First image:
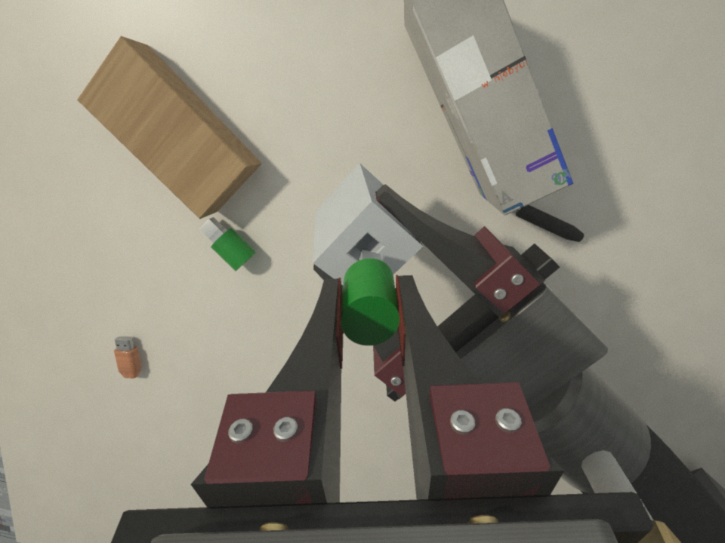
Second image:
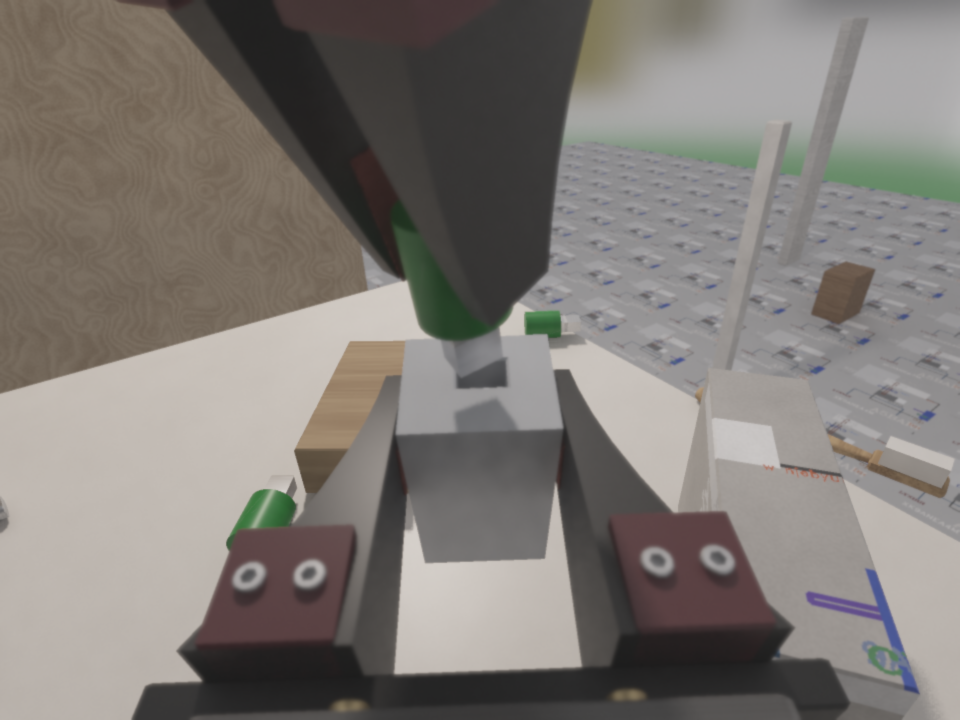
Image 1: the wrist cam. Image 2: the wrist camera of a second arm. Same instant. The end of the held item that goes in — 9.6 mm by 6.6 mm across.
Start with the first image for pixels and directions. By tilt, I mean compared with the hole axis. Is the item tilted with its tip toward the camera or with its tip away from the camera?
It's tilted 2° with its tip toward the camera.
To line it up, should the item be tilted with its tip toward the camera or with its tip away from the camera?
Tilt it 2° with its tip away from the camera.
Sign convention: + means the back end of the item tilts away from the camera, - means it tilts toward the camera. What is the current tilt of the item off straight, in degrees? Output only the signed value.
+2
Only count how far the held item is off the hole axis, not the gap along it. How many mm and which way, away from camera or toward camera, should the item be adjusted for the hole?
2.2 mm toward the camera.
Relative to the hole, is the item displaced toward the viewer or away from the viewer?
Away from the viewer
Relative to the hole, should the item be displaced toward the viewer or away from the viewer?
Toward the viewer
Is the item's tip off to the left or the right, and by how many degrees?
The right, 5°
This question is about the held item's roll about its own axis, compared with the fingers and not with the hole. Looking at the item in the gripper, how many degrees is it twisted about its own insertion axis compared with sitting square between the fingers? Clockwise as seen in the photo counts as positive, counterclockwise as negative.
17°
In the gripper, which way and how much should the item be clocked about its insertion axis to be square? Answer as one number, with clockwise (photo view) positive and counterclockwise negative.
-17°
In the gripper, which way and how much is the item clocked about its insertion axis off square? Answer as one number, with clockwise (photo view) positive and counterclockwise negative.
17°
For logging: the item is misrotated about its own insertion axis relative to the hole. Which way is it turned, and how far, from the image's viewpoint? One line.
counterclockwise 28 degrees
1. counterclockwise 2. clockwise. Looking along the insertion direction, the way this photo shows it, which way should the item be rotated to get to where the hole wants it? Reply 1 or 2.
2
